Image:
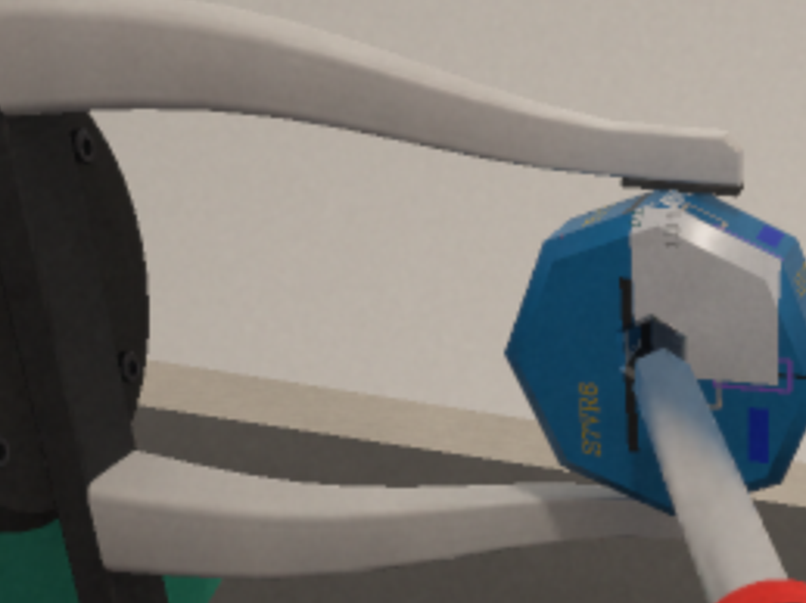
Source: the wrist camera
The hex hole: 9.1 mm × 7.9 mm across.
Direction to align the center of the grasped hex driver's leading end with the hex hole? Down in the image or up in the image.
Up
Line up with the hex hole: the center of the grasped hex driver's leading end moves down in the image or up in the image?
Up
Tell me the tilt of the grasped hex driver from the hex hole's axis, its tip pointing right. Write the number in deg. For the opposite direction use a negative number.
-19.5
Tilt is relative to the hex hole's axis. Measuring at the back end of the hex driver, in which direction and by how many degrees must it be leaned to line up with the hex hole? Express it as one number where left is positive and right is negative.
+19.5°
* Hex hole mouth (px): (652, 352)
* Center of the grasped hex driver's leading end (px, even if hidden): (661, 376)
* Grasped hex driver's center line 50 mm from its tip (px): (716, 512)
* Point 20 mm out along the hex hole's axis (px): (616, 400)
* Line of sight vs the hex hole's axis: 22.5°
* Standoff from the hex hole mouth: 6.7 mm
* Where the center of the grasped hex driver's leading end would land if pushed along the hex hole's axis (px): (672, 361)
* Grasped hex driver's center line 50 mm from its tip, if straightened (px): (558, 522)
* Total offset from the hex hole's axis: 2.9 mm
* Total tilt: 19.5°
